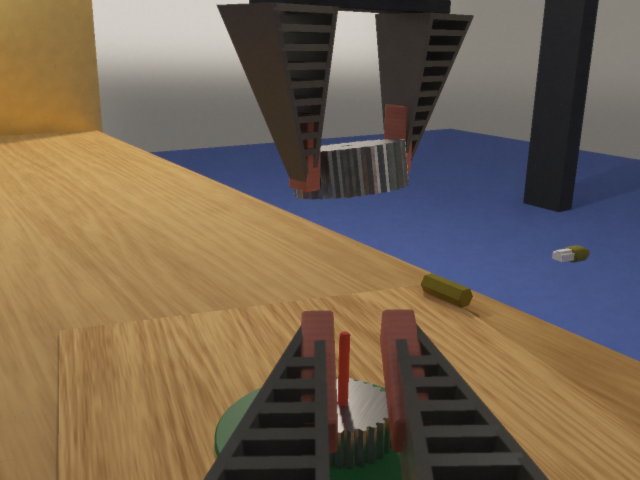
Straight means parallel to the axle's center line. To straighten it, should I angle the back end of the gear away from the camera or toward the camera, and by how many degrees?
Toward the camera, 6 degrees
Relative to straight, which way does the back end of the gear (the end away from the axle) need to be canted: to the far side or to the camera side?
Camera side
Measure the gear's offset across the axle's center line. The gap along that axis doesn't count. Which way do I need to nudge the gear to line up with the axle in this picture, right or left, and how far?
Left, 1.1 mm
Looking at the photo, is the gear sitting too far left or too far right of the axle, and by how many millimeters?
Too far right, 1.1 mm
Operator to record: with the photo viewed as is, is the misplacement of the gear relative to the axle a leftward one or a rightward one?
Rightward
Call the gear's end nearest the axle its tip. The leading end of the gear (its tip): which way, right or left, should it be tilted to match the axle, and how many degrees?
Left, 8°
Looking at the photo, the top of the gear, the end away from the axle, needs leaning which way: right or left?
right
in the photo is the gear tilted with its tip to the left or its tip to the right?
right
